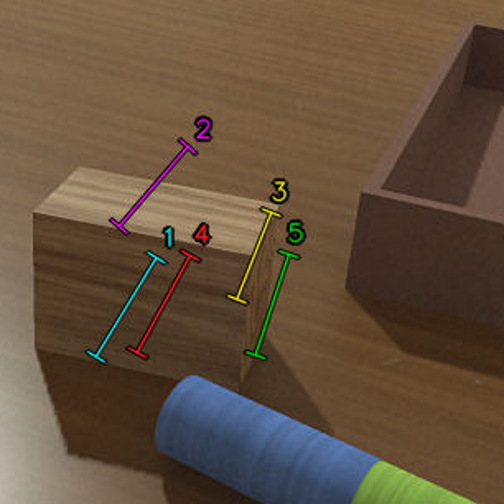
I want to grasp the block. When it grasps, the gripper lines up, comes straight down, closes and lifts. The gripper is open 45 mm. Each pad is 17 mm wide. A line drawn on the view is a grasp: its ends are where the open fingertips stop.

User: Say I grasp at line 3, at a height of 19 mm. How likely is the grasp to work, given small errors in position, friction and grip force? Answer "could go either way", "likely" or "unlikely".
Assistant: unlikely
